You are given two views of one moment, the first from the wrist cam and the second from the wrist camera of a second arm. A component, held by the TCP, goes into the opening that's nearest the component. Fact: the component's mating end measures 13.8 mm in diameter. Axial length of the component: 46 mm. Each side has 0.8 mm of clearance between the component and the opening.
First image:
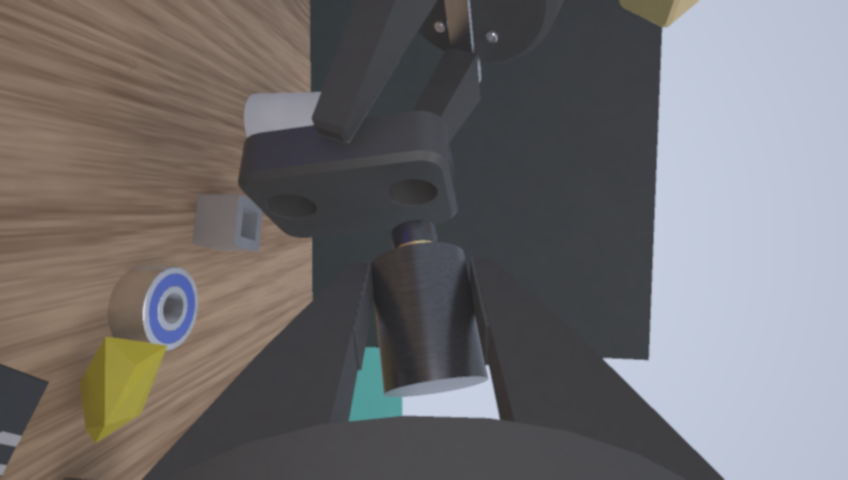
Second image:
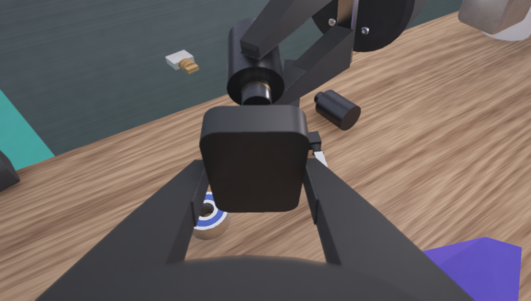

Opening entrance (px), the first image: [412, 193]
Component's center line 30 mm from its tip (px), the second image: [254, 61]
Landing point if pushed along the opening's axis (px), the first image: [412, 196]

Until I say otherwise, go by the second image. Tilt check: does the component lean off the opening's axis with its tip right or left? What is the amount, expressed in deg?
Right, 2.3°

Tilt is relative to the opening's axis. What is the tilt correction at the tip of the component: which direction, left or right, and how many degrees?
Left, 2.3°

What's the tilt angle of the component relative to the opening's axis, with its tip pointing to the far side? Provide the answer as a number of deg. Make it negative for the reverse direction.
+5.9
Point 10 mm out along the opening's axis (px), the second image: [261, 108]
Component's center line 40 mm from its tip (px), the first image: [432, 362]
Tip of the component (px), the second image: [256, 105]
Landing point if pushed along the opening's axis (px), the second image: [256, 124]
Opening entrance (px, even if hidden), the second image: [261, 124]
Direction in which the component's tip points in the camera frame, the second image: [0.06, 0.84, -0.54]

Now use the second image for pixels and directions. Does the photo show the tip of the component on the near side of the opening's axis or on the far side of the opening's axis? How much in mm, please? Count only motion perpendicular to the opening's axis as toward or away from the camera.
0 mm
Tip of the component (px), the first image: [413, 230]
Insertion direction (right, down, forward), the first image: [-0.03, -0.90, 0.43]
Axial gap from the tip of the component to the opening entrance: 12 mm
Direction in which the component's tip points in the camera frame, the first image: [-0.14, -0.90, 0.41]

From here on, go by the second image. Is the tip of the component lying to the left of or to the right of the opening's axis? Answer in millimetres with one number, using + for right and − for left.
-2
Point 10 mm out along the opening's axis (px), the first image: [412, 221]
